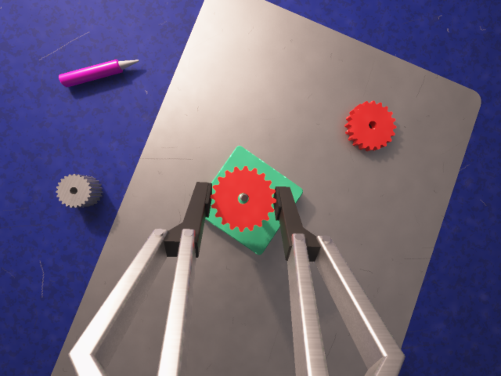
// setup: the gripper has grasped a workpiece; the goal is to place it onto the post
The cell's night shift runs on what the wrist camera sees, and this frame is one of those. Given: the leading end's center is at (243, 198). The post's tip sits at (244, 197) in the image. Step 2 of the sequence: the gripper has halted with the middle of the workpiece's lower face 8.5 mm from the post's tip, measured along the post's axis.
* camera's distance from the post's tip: 18.0 cm
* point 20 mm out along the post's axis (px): (245, 197)
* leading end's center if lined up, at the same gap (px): (244, 197)

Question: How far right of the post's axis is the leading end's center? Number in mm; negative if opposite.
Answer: -1.2

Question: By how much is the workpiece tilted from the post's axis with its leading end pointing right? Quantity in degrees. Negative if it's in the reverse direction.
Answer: -0.1
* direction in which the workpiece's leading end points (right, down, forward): [-0.07, 0.04, 1.00]
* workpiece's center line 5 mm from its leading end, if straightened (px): (243, 198)
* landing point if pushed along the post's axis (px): (242, 198)
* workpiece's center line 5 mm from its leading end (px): (243, 198)
